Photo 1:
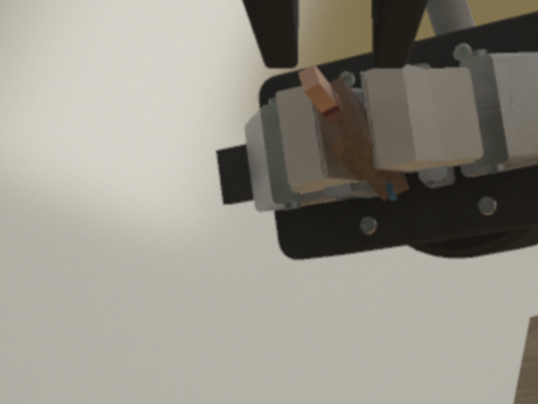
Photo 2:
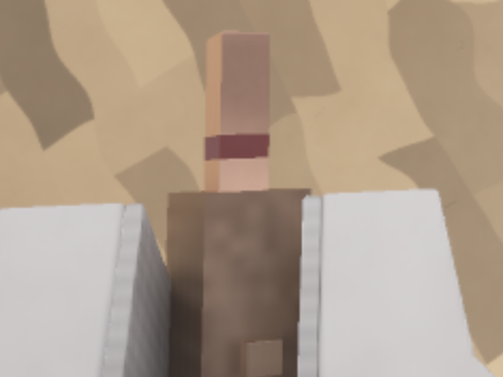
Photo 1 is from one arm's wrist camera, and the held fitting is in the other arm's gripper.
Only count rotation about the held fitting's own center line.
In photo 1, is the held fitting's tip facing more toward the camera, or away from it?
Toward

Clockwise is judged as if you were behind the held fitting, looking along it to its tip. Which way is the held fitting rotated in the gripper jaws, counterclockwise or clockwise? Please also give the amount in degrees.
Clockwise, 19 degrees

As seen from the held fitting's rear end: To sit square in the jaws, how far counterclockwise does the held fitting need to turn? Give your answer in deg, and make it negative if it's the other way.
19

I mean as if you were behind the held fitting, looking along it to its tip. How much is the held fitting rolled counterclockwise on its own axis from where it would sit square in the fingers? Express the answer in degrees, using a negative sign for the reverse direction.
-19
